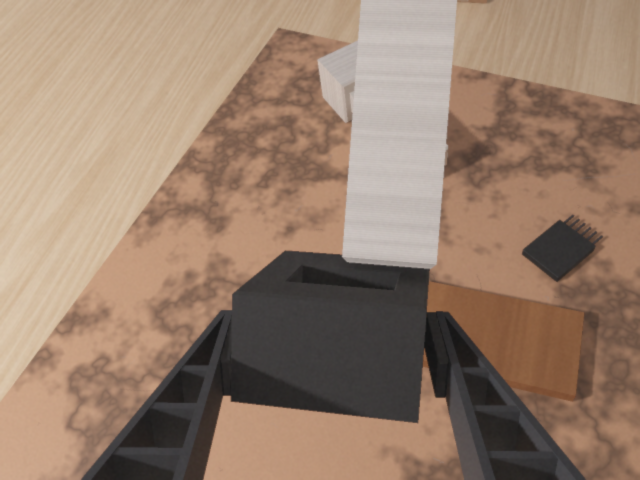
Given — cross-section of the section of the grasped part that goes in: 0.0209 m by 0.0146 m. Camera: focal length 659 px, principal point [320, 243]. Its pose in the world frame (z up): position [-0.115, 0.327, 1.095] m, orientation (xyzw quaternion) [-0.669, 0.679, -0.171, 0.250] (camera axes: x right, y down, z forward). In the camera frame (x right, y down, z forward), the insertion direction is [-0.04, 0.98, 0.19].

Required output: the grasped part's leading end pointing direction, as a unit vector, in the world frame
[-0.81, 0.12, -0.58]
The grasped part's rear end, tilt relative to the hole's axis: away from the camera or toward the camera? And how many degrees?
9° away
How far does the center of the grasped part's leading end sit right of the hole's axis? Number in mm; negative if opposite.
10.1
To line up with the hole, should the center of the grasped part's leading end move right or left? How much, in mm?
10.1 mm left
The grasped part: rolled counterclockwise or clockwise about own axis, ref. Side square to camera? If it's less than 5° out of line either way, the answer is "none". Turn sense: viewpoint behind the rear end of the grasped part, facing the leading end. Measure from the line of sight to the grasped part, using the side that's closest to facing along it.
none
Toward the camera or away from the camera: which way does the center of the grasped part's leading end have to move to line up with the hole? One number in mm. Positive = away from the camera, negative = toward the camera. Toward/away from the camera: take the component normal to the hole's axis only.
-3.3
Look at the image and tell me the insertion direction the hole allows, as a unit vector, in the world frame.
[-0.70, 0.10, -0.71]
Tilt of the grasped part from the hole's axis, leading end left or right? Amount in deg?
1° left
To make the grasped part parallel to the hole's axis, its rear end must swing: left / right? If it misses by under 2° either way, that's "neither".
neither
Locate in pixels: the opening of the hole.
[345, 276]
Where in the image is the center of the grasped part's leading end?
[389, 264]
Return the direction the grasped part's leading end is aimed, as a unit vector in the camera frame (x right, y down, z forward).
[-0.07, 1.00, 0.03]
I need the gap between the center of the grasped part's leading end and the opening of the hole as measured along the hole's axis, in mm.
2.7
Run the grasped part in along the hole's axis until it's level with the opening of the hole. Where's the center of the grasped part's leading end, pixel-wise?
[389, 275]
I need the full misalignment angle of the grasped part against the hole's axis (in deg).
9
